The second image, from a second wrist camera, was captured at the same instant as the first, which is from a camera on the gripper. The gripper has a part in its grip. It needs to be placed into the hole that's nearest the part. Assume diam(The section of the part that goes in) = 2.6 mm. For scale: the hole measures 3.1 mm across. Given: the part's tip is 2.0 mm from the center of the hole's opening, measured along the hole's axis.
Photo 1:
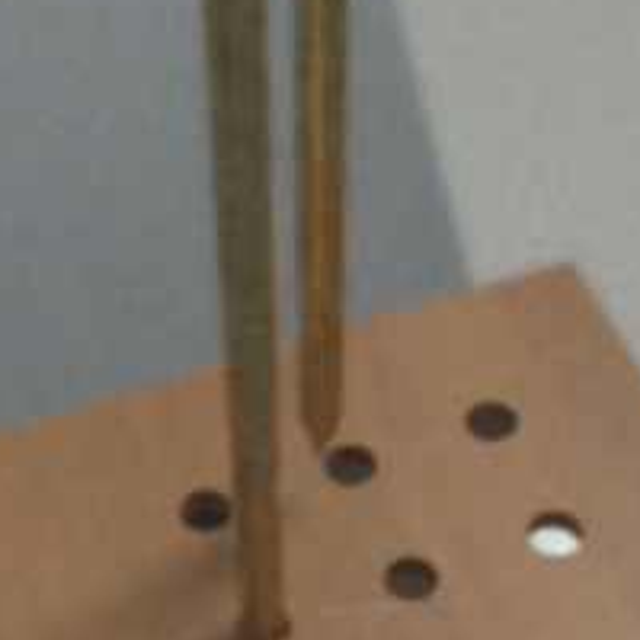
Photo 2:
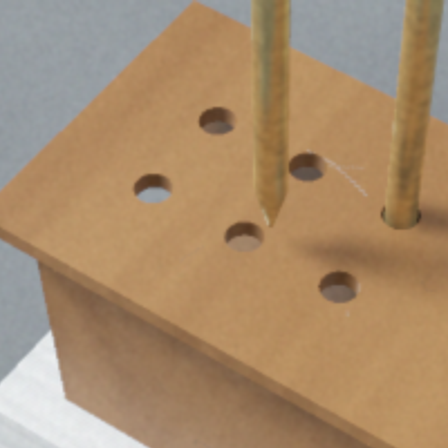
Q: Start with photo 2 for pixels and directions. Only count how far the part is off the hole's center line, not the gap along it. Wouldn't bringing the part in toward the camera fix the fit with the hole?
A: No
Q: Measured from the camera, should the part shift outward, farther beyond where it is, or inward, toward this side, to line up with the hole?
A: Outward
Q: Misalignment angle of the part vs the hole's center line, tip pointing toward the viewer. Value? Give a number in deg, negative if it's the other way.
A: 0
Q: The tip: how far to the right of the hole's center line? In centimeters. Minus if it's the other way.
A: 0.20
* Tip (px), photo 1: (320, 458)
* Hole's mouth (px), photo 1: (350, 465)
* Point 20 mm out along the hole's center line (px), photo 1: (354, 172)
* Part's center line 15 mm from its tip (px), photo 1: (320, 242)
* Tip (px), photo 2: (271, 225)
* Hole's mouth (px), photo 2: (244, 236)
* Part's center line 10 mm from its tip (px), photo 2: (271, 124)
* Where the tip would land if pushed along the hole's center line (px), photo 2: (271, 243)
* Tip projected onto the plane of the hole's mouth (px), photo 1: (320, 483)
